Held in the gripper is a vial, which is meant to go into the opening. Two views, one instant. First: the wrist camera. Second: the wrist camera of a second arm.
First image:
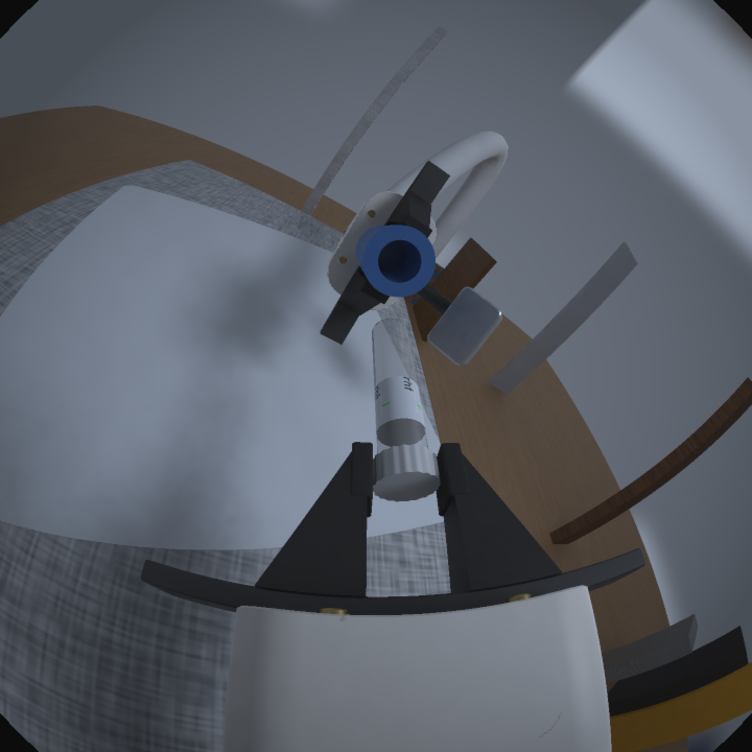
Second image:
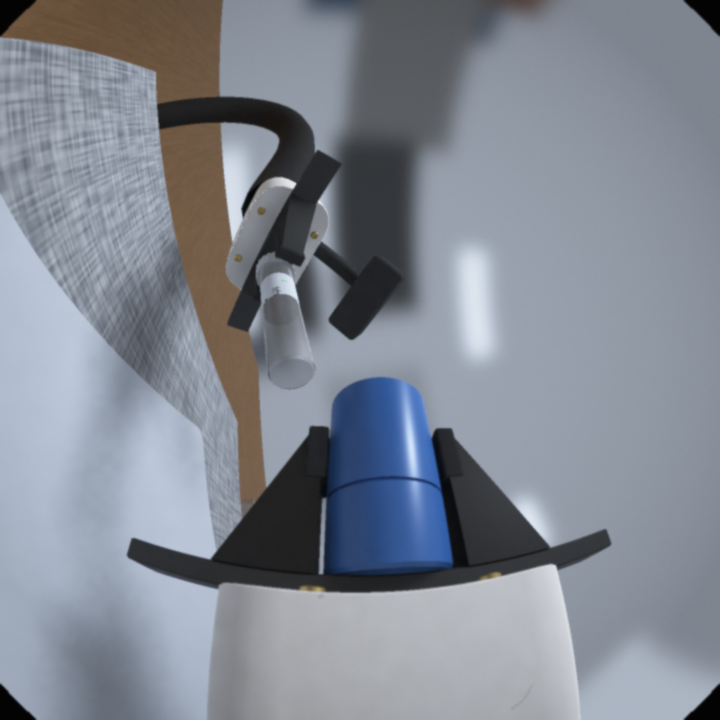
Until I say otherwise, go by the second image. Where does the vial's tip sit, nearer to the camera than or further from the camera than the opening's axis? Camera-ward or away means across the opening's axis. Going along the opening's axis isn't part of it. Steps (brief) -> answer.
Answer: The second image: tip at (292, 374), opening at (377, 410)
The first image: tip at (389, 332), opening at (400, 261)
Let g be the gap along the axis, d the offset away from the second image's camera, and s the offset to the right in the second image
s ≈ -29.6 mm
In the second image it looks 13.3 mm out along the axis: 0.76 g - 0.64 d - 0.12 s = 13.3
In the first image it looks 11.8 mm out along the axis: 0.22 g - 0.98 d + 0.01 s = 11.8
Solving: g = 3.0 mm, d = -11.7 mm
Final answer: Nearer
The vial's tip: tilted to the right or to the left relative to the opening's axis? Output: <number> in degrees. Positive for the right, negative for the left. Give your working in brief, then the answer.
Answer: Tip at (292, 374)
50 mm back along its center line: (278, 294)
If it were straight, that would be at (310, 300)
The difference has a component of 30.8 px to the left
At about 2.16 px/mm, that's 30.8 / 2.16 = 14.3 mm
Its rear end leans asin(14.3 / 50) = 17° that way, so its tip points to the right
Final answer: +17
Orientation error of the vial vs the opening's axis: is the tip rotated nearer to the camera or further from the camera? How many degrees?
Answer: 5° further
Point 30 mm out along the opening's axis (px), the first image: (416, 271)
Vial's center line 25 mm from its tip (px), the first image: (393, 369)
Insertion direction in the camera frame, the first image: [-0.12, -0.45, 0.88]
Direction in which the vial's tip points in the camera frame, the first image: [-0.04, -0.69, 0.72]
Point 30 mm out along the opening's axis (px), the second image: (373, 356)
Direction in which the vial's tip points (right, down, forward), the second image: [0.29, 0.69, -0.66]
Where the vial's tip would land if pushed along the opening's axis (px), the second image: (290, 381)
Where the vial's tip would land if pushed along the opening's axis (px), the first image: (388, 329)
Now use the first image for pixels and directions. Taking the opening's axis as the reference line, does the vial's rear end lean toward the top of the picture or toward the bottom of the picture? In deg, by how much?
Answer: 17° down
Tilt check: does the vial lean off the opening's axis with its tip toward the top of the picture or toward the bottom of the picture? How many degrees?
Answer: 17° up
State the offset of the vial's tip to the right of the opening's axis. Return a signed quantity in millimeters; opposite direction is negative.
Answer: -4.8
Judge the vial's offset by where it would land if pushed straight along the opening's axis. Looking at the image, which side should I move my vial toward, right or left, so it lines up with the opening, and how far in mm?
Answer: Right, 4.8 mm
